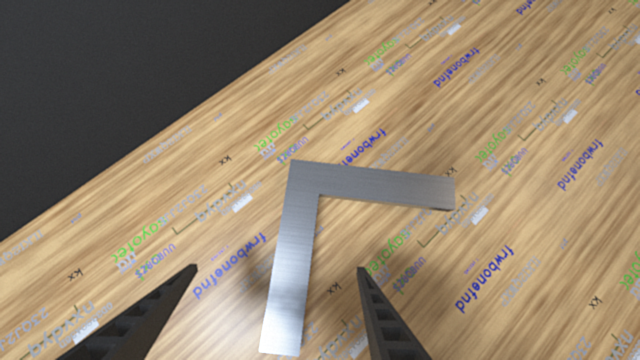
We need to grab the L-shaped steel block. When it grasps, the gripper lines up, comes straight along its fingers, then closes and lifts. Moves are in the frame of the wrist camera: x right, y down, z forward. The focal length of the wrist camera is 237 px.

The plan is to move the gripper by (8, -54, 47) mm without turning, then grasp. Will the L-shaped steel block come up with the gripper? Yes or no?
No

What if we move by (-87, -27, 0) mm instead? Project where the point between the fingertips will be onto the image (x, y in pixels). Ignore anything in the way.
(139, 225)

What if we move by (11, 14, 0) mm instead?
(294, 291)

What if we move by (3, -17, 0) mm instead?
(281, 242)
